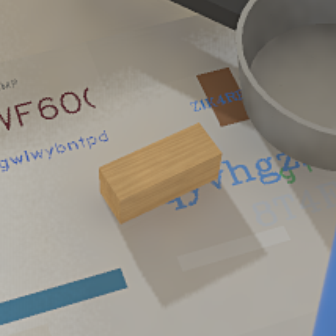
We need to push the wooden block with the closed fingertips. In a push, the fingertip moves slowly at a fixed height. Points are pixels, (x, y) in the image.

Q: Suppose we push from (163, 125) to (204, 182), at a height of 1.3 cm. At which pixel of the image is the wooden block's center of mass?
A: (160, 173)

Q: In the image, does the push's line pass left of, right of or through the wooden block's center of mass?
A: Right of it

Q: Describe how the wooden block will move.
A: It slides, and turns clockwise by about 55° (seen from above).
